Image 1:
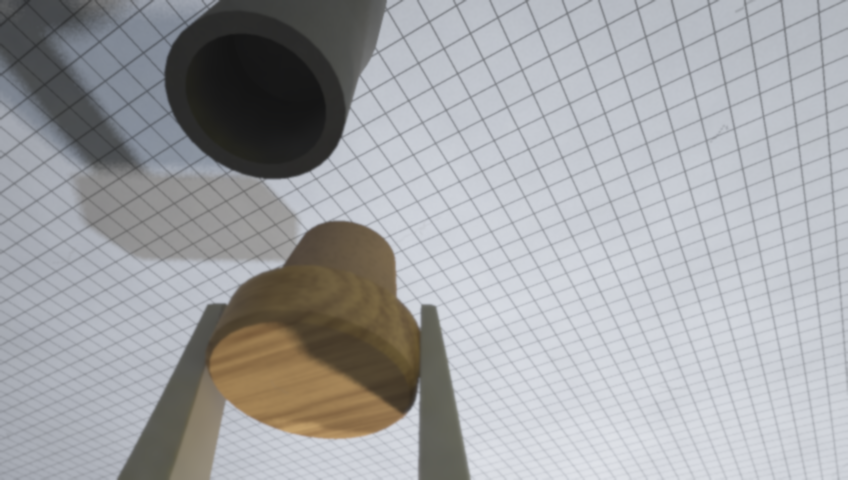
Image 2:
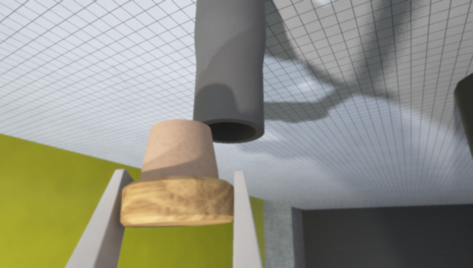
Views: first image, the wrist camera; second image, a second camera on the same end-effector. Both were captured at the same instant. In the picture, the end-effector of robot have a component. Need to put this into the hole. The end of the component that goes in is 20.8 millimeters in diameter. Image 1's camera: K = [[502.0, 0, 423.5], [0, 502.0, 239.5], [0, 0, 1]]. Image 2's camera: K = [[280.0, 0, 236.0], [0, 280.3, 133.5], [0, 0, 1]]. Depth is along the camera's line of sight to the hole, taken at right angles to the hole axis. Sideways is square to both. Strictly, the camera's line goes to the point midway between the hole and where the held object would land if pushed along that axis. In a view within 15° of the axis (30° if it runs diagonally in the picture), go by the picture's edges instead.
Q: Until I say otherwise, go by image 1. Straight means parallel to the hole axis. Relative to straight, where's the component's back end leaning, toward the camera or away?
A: It's leaning away from the camera.
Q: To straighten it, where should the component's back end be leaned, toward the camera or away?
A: It should be leaned toward the camera.
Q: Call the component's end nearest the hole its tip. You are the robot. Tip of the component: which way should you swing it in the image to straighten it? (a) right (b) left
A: b
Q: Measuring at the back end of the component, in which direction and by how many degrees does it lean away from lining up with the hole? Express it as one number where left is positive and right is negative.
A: +3°
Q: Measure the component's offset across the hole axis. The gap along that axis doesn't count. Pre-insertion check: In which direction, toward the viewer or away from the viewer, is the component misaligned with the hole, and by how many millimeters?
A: Away from the viewer, 17.4 mm
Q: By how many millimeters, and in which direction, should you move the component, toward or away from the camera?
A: 17.4 mm toward the camera
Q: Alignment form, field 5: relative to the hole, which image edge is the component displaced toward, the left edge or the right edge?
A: Right edge
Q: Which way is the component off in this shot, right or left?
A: It's off to the right.
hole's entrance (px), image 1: (257, 104)
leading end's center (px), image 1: (347, 259)
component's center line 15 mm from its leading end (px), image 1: (328, 325)
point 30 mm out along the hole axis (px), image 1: (184, 220)
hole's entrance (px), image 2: (228, 132)
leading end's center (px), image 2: (181, 130)
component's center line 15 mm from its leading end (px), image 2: (180, 181)
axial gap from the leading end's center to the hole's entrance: 8.6 mm
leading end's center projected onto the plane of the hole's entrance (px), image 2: (183, 104)
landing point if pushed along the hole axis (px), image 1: (352, 228)
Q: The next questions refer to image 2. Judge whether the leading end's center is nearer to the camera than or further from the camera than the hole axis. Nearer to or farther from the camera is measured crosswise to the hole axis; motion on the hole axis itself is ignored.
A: nearer
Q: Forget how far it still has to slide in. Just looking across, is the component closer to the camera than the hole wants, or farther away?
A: closer
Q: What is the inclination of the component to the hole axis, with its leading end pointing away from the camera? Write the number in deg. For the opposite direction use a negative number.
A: +1
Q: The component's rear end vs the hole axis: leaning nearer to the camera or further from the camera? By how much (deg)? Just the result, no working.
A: 1° nearer
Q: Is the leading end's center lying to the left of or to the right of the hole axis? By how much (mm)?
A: 15.7 mm left
